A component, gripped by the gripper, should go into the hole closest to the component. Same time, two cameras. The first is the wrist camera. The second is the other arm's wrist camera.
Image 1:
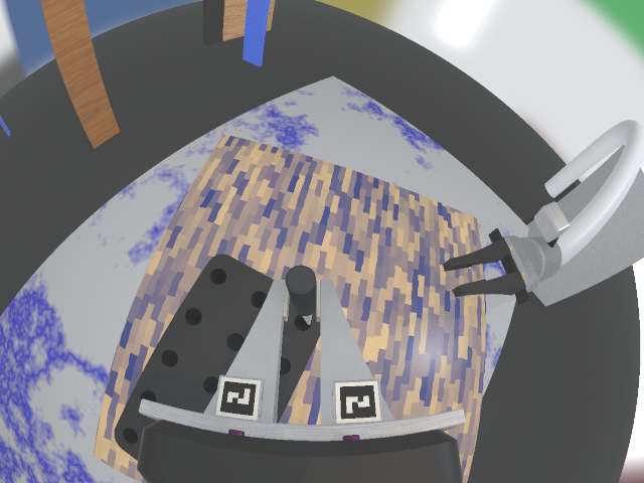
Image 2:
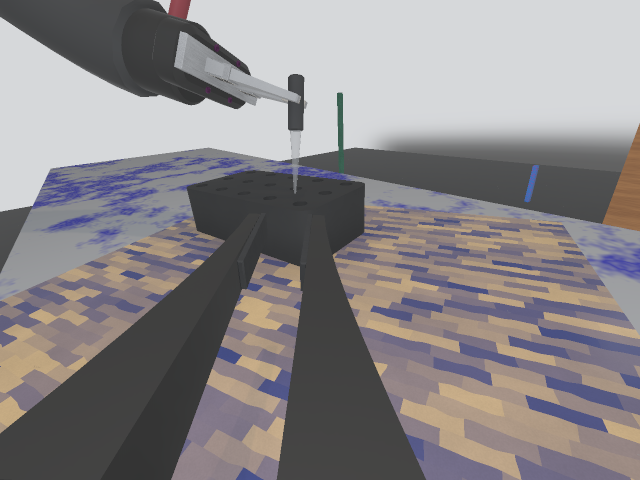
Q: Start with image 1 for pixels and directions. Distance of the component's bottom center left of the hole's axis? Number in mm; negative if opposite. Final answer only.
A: -2.8

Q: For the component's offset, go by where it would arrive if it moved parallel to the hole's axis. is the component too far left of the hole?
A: no

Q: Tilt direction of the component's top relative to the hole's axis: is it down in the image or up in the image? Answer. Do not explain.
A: up

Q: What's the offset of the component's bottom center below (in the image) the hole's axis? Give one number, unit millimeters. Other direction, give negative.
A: 2.9

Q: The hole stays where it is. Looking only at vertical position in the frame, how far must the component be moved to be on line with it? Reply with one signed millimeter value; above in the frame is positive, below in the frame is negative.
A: +2.9 mm

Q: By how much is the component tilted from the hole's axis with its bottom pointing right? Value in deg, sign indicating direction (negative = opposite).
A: 12
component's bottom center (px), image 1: (309, 323)
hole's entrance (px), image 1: (303, 322)
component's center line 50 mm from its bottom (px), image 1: (305, 305)
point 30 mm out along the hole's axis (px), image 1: (310, 314)
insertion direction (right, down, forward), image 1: [-0.21, 0.45, 0.87]
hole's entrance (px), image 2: (300, 203)
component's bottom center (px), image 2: (295, 193)
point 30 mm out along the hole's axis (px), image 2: (297, 169)
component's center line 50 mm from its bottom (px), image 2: (295, 131)
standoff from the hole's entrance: 10.1 mm
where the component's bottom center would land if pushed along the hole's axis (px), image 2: (296, 204)
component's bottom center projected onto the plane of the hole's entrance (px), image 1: (306, 326)

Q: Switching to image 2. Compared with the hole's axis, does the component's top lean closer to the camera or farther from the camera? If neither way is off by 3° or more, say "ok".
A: farther
